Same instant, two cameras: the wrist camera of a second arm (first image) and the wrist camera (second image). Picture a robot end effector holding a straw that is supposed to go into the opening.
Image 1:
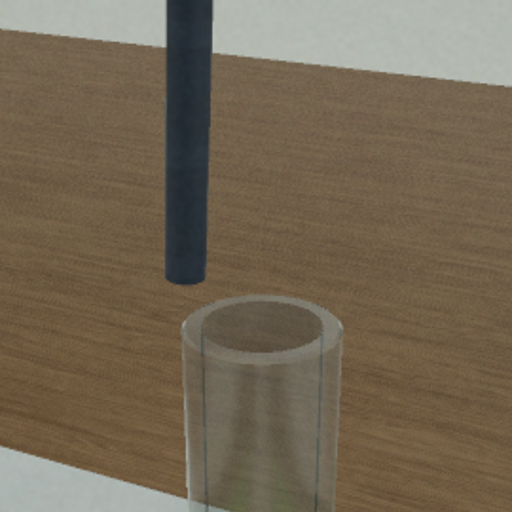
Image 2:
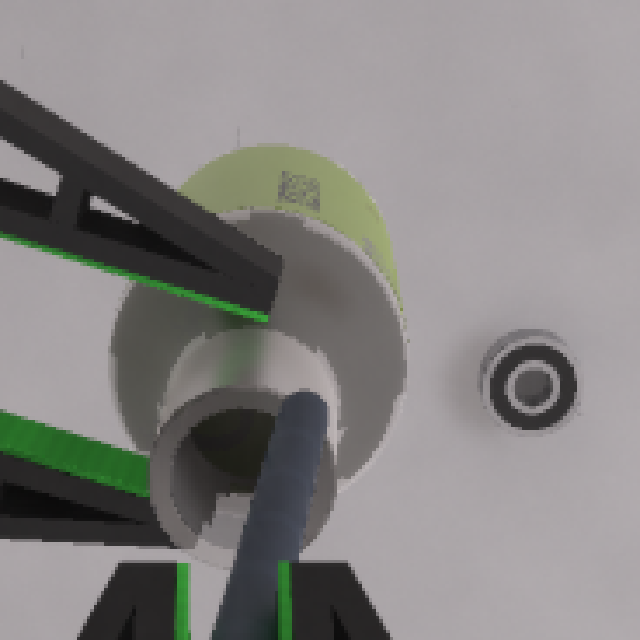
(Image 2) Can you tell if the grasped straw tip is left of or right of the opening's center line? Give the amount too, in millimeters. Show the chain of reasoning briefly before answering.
Tip at (304, 415), opening at (242, 480)
Gap along the axis ≈ 4.7 mm
Pushed straight in, it lands at (304, 404)
Its miss has a component of 61.7 px right
Scale that way ≈ 9.97 px/mm
Offset = 61.7 / 9.97 = 6.2 mm
=> Right, 6.2 mm
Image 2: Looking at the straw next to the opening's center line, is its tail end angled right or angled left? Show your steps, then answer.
Tip at (304, 415)
50 mm back along its center line: (261, 580)
If it were straight, that would be at (298, 560)
The difference has a component of 37.4 px left
At about 13.01 px/mm, that's 37.4 / 13.01 = 2.9 mm
Its tail end leans asin(2.9 / 50) = 3° that way, so its tip points right
=> Left
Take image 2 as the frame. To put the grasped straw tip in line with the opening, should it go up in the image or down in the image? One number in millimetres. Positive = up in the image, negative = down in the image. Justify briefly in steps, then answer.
Tip at (304, 415), opening at (242, 480)
Gap along the axis ≈ 4.7 mm
Pushed straight in, it lands at (304, 404)
Its miss has a component of 76.3 px up in the image
Scale that way ≈ 9.83 px/mm
Offset = 76.3 / 9.83 = 7.8 mm
=> -7.8
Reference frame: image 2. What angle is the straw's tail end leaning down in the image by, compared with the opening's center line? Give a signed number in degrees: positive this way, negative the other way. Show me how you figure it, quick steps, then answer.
Tip at (304, 415)
50 mm back along its center line: (261, 580)
If it were straight, that would be at (298, 560)
The difference has a component of 21.6 px down in the image
At about 12.56 px/mm, that's 21.6 / 12.56 = 1.7 mm
Its tail end leans asin(1.7 / 50) = 2° that way, so its tip points up in the image
=> 2
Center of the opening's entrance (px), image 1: (262, 325)
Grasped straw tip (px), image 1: (185, 276)
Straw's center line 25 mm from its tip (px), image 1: (188, 58)
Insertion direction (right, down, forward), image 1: [0.00, 0.81, 0.58]
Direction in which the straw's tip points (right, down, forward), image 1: [-0.05, 0.78, 0.62]
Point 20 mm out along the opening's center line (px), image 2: (234, 534)
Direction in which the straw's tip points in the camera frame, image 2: [0.11, -0.38, 0.92]
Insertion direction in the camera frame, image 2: [0.05, -0.35, 0.93]
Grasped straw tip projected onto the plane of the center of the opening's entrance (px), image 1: (186, 313)
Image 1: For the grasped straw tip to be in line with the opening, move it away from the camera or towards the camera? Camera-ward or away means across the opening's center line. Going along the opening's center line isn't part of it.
Towards
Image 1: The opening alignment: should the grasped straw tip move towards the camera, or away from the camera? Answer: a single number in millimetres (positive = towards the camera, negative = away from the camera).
3.9
